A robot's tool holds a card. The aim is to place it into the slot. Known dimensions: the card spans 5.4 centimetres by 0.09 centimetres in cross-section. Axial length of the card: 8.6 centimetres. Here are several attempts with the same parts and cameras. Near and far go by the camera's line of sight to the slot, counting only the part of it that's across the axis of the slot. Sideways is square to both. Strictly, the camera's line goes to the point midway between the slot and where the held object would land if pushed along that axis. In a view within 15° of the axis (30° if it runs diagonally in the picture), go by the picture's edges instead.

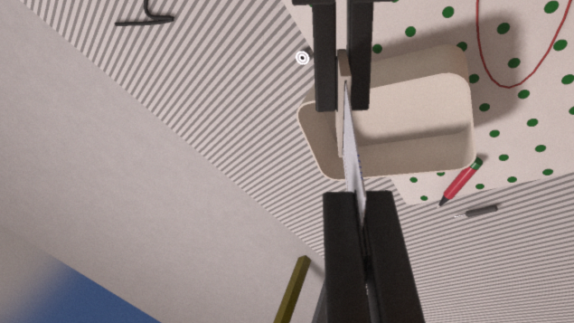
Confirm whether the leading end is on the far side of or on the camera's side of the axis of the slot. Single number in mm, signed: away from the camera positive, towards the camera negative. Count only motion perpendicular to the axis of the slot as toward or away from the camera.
0
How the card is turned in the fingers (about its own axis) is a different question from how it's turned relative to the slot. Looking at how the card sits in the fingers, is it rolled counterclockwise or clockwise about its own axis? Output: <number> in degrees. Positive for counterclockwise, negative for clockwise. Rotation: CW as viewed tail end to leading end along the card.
0.0
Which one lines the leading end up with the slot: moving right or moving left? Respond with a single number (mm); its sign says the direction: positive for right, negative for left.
0
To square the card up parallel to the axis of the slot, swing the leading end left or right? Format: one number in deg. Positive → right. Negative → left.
0.0
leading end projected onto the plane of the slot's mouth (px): [344, 120]

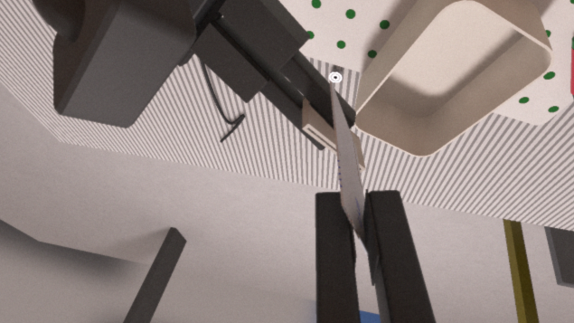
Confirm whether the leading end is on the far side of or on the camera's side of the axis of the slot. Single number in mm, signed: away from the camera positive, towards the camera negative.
-33
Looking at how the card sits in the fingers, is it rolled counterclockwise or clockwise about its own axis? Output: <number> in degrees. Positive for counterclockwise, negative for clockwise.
18.1
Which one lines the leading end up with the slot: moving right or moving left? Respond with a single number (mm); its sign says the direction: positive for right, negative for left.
-8
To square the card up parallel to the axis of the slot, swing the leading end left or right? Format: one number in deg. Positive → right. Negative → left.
-0.5
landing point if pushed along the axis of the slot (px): [342, 108]

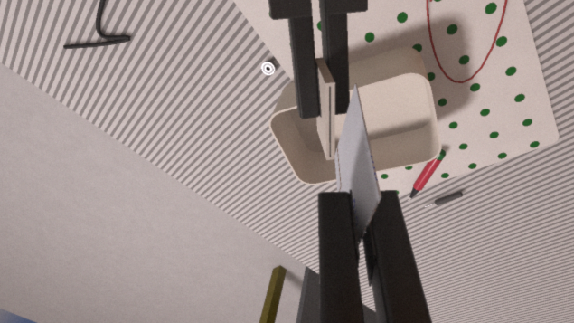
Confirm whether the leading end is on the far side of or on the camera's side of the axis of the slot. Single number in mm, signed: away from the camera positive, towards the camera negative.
-5
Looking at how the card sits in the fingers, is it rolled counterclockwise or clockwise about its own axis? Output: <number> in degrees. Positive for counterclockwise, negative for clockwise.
-11.9
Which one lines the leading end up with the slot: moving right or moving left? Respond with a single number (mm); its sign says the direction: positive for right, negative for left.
-9
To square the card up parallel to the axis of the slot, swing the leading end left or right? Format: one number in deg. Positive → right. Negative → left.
-9.0
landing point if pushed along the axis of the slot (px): [340, 113]

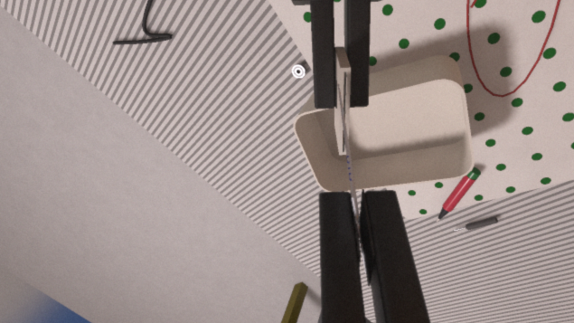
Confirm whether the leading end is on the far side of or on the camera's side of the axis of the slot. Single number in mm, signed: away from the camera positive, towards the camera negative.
4
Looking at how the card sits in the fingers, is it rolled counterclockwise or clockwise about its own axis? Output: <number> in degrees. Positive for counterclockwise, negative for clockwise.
9.4
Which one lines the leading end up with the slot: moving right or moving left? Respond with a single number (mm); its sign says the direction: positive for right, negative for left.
1
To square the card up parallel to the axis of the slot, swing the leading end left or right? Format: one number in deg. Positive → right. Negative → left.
-2.4
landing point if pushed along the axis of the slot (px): [344, 120]

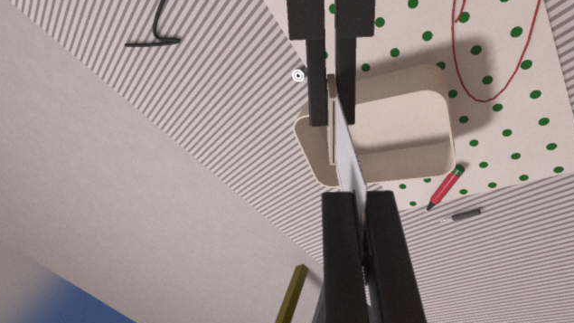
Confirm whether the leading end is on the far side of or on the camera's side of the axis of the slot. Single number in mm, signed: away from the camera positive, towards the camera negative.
-19
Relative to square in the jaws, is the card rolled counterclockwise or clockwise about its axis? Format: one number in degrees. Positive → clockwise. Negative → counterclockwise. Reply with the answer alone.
-0.2
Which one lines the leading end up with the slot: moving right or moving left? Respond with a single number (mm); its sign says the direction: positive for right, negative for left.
-2
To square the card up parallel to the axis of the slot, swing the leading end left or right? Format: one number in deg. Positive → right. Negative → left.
3.3
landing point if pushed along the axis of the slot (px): [333, 111]

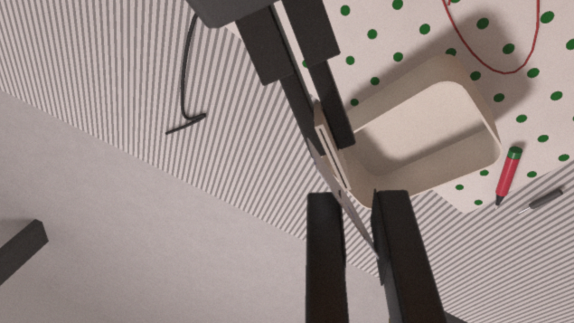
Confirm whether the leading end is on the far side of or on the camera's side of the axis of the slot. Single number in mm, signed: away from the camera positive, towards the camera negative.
-3
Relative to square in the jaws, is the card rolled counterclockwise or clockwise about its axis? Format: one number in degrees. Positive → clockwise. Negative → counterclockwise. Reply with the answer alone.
-31.7
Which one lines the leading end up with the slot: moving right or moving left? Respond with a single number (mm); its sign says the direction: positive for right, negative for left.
4
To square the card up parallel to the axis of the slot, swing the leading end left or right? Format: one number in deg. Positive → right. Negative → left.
5.2
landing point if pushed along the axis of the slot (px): [328, 158]

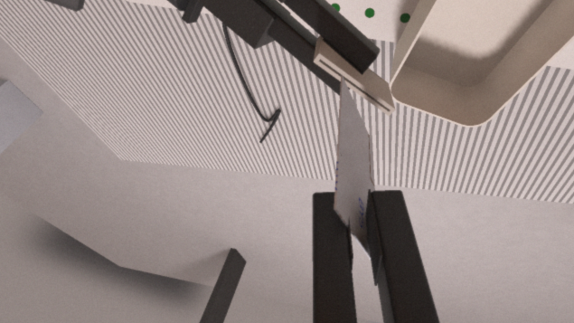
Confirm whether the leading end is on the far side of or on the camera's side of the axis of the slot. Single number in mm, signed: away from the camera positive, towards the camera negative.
11
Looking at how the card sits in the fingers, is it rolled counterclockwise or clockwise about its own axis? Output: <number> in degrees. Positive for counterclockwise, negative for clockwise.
23.0
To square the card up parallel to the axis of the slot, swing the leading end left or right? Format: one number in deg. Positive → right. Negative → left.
-3.0
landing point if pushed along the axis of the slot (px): [357, 103]

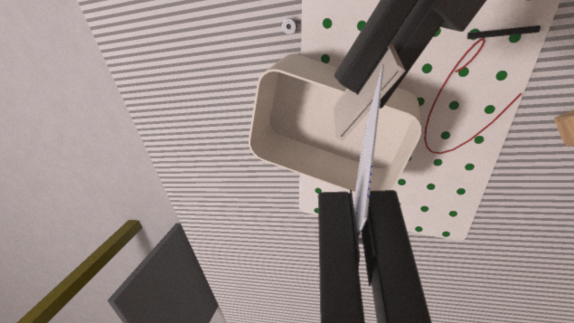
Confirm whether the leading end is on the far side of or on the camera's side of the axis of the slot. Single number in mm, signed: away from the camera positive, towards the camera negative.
-8
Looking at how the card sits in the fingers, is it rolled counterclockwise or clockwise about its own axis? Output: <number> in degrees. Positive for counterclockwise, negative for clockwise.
-4.7
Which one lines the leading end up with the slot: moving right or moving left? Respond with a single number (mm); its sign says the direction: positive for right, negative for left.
-3
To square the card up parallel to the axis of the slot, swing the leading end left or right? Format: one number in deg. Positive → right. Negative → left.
-15.2
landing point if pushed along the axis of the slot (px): [370, 94]
